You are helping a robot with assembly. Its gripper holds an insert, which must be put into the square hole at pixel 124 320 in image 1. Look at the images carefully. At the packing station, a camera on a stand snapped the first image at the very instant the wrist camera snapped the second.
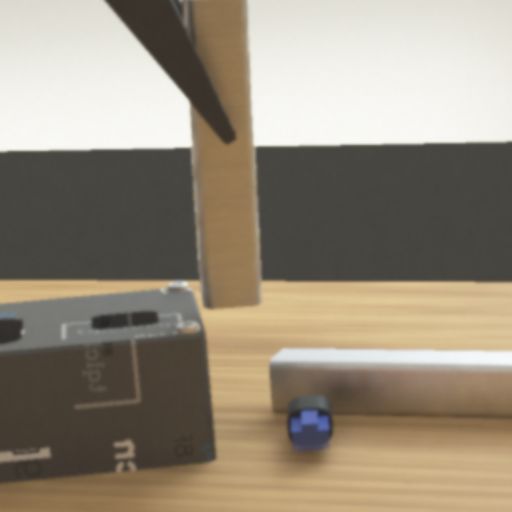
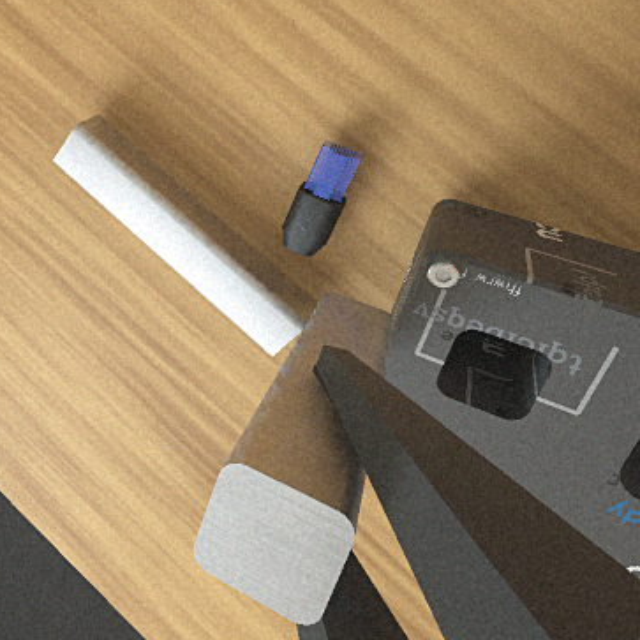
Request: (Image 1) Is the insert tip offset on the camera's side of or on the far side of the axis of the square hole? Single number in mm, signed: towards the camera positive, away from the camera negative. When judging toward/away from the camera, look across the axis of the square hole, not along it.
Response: -2

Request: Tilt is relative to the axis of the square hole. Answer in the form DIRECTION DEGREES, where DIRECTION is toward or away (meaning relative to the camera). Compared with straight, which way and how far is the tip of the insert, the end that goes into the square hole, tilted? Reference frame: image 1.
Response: away 11.5

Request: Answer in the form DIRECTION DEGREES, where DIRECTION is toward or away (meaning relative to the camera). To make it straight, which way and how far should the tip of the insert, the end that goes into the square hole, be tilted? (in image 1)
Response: toward 11.5

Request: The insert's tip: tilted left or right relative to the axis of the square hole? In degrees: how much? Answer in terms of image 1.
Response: Left, 1.0 degrees

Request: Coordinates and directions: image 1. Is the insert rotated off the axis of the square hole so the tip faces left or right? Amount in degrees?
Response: Left, 1.0 degrees
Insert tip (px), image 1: (231, 296)
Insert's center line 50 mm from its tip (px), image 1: (222, 148)
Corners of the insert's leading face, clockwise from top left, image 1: (199, 286), (257, 282), (263, 305), (203, 310)
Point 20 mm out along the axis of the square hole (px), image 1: (118, 258)
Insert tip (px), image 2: (348, 333)
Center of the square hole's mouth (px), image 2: (491, 375)
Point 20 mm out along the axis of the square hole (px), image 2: (492, 420)
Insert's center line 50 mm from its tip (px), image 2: (321, 405)
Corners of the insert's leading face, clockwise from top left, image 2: (324, 288), (398, 315), (372, 379), (301, 350)
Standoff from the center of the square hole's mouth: 4 mm
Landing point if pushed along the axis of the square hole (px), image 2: (351, 325)
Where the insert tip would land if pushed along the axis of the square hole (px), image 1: (232, 309)

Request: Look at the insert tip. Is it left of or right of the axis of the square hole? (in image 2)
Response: Left

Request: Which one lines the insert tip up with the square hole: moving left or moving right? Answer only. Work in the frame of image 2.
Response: Right

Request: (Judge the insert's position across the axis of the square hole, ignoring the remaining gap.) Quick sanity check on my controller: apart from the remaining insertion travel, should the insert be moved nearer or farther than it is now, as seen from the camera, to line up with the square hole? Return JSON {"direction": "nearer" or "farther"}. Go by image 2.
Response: {"direction": "farther"}

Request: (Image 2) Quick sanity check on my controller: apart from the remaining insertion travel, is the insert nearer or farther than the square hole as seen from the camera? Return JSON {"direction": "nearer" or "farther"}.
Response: {"direction": "nearer"}
